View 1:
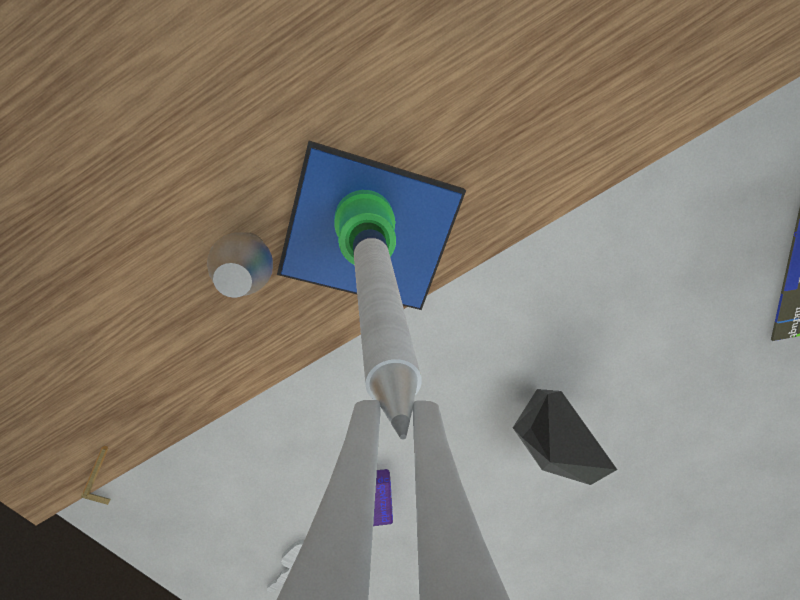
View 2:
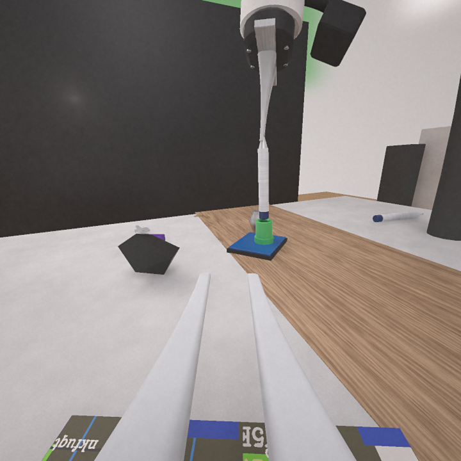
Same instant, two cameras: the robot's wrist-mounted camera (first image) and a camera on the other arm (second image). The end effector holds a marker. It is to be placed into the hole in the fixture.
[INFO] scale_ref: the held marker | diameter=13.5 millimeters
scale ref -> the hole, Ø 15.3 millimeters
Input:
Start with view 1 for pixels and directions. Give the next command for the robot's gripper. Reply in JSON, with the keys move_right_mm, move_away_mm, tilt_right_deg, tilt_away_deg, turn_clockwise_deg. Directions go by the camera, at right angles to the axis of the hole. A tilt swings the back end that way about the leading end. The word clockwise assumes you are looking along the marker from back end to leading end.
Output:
{"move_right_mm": -0.6, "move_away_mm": -0.3, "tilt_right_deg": 0, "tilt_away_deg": -1, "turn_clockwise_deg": 0}
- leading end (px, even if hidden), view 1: (369, 244)
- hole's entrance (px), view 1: (367, 241)
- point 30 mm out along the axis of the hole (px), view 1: (371, 268)
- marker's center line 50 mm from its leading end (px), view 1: (379, 300)
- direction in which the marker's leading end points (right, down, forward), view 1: [-0.12, -0.45, 0.88]
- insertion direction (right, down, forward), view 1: [-0.11, -0.43, 0.90]
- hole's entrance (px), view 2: (264, 220)
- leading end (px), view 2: (264, 218)
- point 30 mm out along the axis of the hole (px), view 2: (264, 199)
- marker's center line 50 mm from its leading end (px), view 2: (263, 182)
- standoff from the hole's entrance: 3.3 mm
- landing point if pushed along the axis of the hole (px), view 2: (264, 220)
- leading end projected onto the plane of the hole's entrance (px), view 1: (369, 241)
